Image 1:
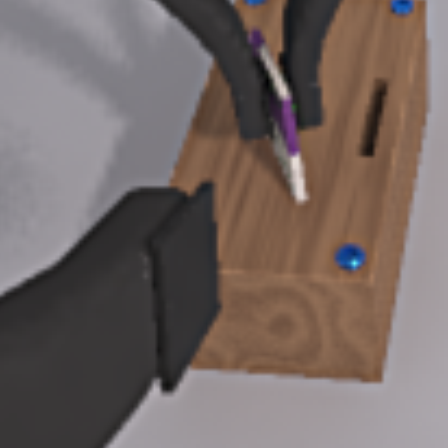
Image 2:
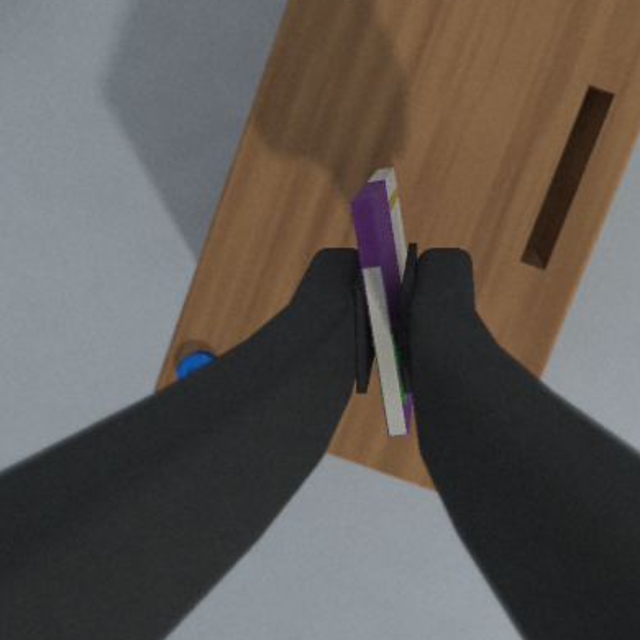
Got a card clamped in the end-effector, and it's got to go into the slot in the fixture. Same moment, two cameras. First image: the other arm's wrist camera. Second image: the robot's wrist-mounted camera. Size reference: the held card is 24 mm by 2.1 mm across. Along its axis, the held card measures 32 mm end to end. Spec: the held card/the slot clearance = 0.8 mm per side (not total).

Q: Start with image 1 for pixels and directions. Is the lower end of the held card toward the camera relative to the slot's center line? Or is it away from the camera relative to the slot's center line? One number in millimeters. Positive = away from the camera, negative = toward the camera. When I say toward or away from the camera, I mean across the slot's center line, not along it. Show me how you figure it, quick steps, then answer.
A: Leading end at (286, 165), slot at (373, 116)
Gap along the axis ≈ 0.3 mm
Pushed straight in, it lands at (286, 166)
Its miss has a component of 38.9 px toward the camera
Scale that way ≈ 3.1 px/mm
Offset = 38.9 / 3.1 = 12.5 mm
=> -12.5
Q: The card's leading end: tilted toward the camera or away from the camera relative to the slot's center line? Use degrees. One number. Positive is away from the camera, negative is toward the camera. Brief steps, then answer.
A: If it were straight, the card would be seen about 43° from end-on
It's seen about 43° from end-on
Its rear end leans 43 - 43 = 0°
=> 0
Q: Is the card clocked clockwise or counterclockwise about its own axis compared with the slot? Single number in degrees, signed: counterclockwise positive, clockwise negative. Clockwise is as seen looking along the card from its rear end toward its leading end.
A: 29
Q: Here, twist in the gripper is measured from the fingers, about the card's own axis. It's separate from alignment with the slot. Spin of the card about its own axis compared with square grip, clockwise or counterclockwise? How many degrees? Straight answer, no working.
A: counterclockwise, 8 deg
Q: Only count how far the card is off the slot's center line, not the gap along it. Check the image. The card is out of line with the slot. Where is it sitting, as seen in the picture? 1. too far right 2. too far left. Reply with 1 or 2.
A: 2
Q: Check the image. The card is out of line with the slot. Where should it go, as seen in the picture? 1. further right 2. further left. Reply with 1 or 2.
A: 1
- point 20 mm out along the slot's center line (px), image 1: (368, 54)
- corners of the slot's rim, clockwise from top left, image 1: (374, 78), (389, 79), (373, 156), (357, 155)
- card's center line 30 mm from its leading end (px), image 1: (270, 69)
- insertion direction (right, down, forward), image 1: [-0.01, 0.71, 0.70]
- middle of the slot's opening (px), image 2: (566, 178)
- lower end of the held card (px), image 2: (399, 255)
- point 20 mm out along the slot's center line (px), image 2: (591, 200)
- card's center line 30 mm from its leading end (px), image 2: (381, 315)
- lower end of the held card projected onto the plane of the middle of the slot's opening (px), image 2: (399, 254)
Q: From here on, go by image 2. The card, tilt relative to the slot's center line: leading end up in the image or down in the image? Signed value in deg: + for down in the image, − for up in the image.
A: 1
